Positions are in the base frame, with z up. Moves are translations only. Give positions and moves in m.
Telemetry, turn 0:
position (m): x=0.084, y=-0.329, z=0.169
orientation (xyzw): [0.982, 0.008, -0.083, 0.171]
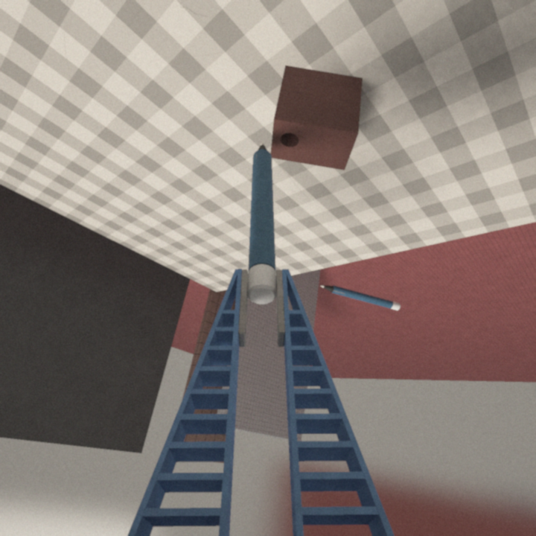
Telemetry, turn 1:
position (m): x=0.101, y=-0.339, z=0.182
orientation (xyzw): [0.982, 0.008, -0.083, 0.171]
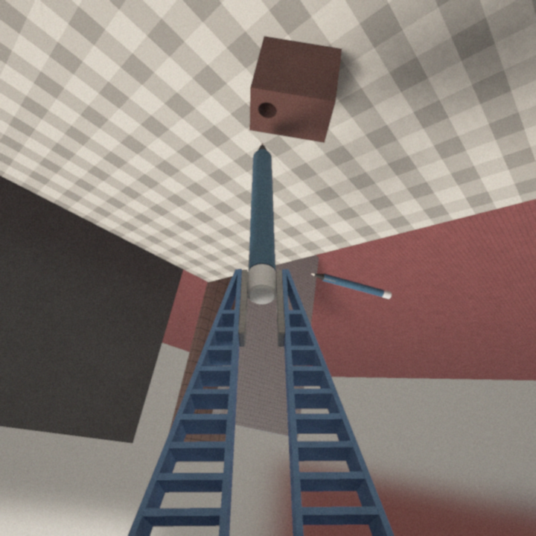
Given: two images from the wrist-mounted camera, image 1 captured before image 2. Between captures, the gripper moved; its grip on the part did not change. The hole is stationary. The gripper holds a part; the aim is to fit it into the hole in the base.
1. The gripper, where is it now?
x=0.101, y=-0.339, z=0.182
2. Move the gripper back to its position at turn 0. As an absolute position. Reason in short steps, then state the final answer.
Now at x=0.101, y=-0.339, z=0.182
Move by x=-0.017, y=0.010, z=-0.013
x: 0.101 - 0.017 = 0.084
y: -0.339 + 0.010 = -0.329
z: 0.182 - 0.013 = 0.169
So: x=0.084, y=-0.329, z=0.169
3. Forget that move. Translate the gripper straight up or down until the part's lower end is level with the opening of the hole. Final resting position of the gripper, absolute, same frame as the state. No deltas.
x=0.101, y=-0.339, z=0.167
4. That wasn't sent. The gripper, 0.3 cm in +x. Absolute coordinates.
x=0.104, y=-0.339, z=0.182
